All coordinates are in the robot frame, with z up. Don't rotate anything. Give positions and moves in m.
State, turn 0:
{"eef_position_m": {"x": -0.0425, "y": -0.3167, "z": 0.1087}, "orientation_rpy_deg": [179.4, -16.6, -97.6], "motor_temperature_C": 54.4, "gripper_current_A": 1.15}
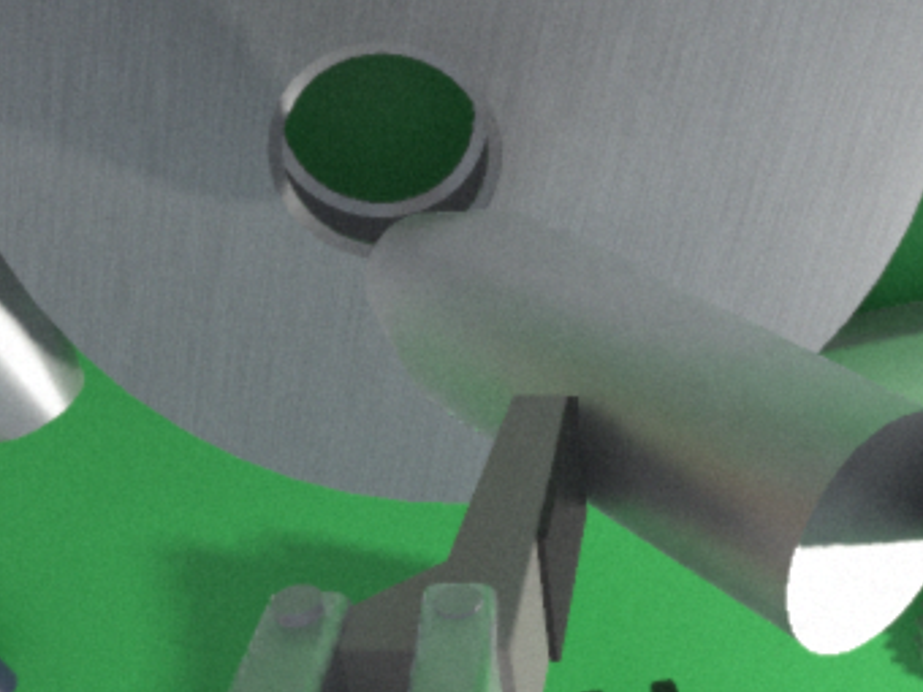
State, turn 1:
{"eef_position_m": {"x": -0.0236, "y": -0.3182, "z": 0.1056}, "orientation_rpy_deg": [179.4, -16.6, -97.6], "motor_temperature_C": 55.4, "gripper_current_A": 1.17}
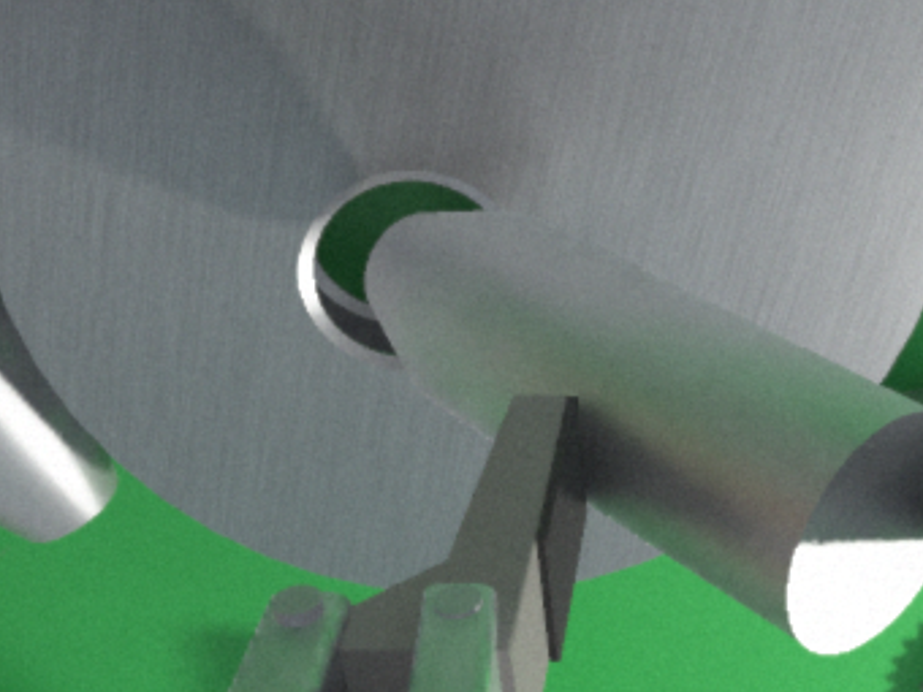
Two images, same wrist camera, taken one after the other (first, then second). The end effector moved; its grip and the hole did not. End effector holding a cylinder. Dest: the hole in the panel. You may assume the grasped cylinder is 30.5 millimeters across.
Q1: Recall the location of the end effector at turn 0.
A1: {"x": -0.0425, "y": -0.3167, "z": 0.1087}
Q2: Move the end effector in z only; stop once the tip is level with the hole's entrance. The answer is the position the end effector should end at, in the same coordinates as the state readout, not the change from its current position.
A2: {"x": -0.0236, "y": -0.3182, "z": 0.0927}
